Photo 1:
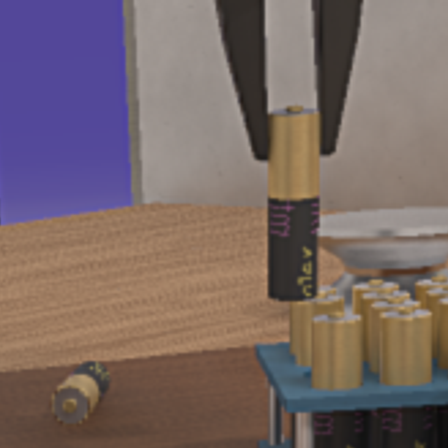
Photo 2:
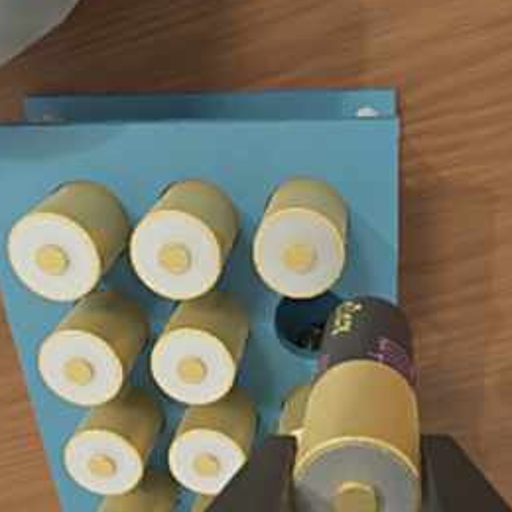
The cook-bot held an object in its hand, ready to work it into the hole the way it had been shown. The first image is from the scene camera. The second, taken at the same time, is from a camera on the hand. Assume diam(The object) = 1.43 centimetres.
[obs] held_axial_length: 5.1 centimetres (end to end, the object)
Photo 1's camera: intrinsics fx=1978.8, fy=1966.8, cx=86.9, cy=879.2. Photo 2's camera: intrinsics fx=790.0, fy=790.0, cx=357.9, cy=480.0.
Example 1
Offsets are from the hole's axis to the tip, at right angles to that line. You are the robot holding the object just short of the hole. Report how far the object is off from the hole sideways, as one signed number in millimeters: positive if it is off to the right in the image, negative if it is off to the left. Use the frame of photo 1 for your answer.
-10.0 mm
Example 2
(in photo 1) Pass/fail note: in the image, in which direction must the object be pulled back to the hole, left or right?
Right
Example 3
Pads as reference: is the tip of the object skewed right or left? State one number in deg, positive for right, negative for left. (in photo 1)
-2
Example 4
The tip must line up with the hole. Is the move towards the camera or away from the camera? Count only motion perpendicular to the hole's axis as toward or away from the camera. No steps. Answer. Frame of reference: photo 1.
away
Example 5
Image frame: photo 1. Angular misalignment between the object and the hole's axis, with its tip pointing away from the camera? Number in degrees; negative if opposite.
4
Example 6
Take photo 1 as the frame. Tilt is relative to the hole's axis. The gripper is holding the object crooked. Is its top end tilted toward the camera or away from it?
toward
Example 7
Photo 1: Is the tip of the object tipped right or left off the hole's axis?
left
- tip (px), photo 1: (292, 296)
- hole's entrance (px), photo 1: (328, 373)
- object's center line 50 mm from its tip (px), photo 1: (294, 111)
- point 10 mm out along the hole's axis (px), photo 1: (328, 338)
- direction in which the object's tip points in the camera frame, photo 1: [0.04, 0.88, 0.48]
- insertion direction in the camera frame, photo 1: [0.06, 0.91, 0.41]
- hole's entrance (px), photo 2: (312, 323)
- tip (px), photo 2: (368, 338)
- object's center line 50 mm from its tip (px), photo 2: (355, 498)
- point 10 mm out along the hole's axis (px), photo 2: (309, 345)
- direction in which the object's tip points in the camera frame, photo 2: [0.04, -0.50, 0.87]
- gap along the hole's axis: 0.0236 m
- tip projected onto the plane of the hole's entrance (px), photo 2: (369, 286)
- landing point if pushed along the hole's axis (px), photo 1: (293, 379)
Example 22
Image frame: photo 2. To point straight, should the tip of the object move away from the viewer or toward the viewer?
toward
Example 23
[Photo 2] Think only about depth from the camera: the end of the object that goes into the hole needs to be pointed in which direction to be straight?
Toward the camera
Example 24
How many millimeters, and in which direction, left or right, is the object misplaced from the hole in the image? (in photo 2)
9.9 mm, right
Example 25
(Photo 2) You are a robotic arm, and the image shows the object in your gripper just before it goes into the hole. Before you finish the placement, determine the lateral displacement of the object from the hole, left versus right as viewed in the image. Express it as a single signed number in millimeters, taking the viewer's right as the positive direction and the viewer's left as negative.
+9.9 mm
